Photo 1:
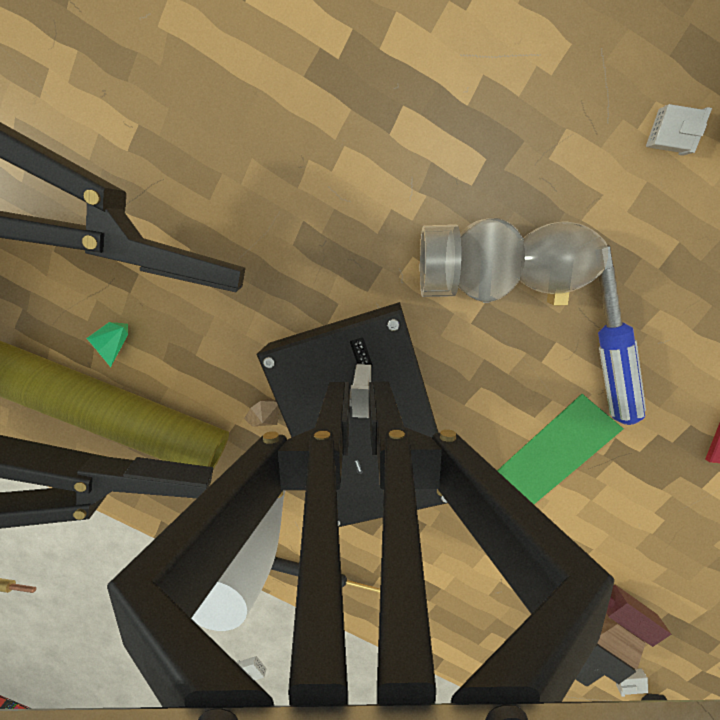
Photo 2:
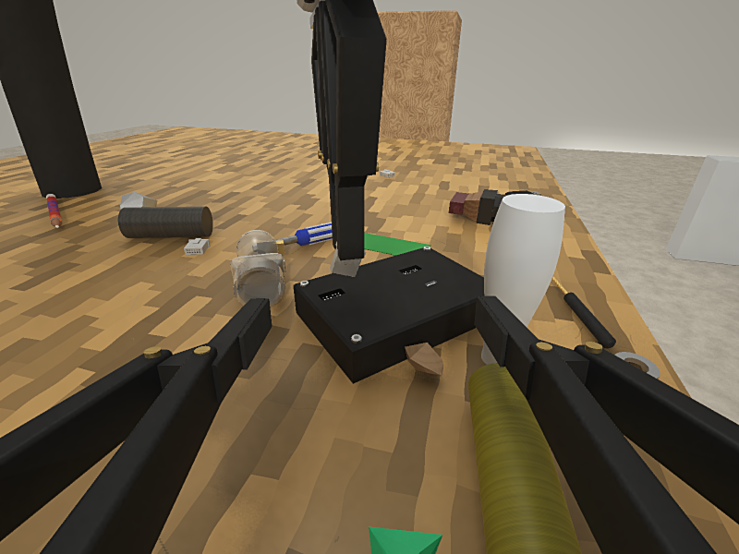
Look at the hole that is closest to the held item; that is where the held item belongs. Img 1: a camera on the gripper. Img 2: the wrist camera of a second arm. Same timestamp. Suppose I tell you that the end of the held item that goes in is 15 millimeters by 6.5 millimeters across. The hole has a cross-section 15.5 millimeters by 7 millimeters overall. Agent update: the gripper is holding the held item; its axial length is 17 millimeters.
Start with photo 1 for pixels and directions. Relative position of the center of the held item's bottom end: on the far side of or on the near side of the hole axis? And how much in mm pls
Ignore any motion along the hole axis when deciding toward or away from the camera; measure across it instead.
Far side, 6.7 mm

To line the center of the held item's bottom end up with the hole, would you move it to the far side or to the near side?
Near side

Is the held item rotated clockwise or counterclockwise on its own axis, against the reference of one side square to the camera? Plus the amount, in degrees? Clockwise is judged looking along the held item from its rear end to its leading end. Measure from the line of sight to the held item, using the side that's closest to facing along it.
Counterclockwise, 8°

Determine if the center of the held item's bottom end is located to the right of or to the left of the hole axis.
Right

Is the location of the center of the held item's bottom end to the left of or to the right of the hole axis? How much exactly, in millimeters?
Right, 3.4 mm

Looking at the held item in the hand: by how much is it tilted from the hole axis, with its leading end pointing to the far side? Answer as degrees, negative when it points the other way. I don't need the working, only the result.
-19

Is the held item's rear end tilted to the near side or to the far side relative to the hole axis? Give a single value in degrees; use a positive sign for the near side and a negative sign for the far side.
-19

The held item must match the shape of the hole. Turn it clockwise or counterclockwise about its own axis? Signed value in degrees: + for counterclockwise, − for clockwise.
18
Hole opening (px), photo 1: (361,353)
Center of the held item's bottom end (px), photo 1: (364,377)
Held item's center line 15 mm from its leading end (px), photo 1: (360,399)
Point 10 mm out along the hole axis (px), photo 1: (359,360)
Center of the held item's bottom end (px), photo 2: (342,272)
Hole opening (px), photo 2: (331,294)
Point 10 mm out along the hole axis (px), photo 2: (331,279)
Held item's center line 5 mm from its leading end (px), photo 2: (344,265)
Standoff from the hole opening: 12.7 mm
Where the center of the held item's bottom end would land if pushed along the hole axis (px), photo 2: (342,290)
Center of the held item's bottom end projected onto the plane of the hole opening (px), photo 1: (365,368)
